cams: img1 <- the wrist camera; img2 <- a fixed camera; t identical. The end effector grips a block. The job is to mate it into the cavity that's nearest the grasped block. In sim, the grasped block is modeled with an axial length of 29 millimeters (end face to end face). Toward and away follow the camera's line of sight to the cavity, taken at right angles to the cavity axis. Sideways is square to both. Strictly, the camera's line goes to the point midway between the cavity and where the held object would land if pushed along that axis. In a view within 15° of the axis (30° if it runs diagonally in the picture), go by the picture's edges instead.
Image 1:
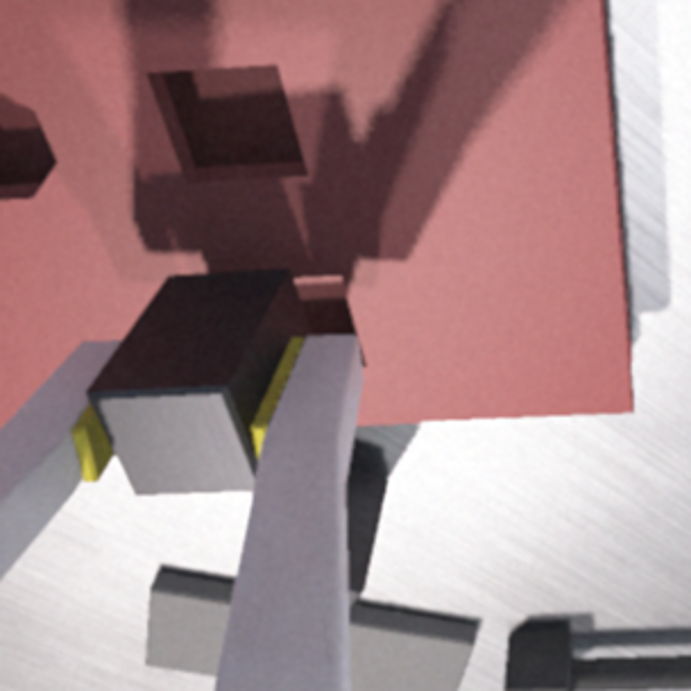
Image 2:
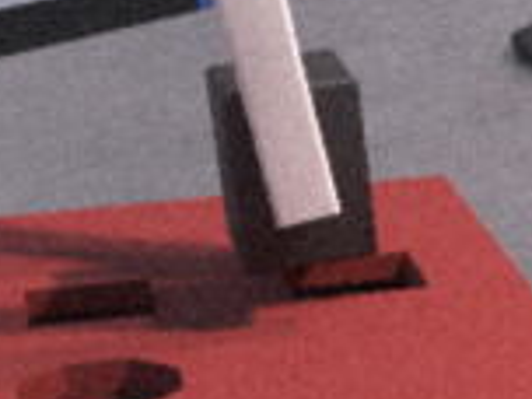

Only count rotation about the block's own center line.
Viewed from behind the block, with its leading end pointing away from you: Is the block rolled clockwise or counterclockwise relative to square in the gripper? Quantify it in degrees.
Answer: Counterclockwise, 6°
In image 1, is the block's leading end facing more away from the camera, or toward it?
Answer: Away
